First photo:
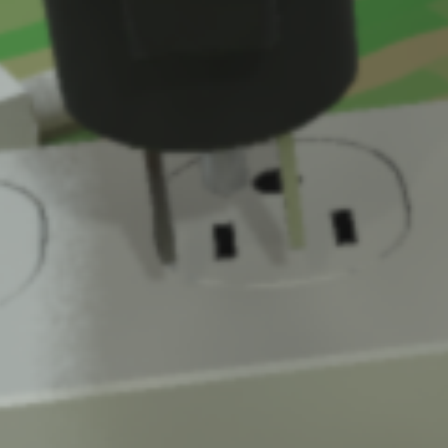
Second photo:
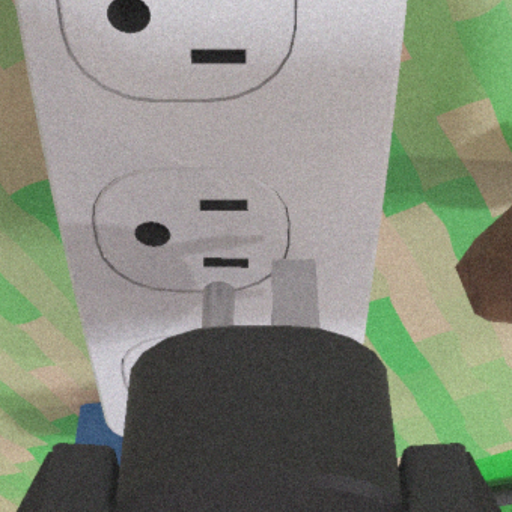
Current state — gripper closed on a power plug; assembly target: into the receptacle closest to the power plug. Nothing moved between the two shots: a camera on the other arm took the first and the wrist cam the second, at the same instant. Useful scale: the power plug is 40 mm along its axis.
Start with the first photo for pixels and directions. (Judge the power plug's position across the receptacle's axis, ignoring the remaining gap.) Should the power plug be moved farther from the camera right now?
Yes
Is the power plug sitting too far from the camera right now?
No
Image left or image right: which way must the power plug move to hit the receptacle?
Image right
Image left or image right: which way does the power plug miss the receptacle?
Image left
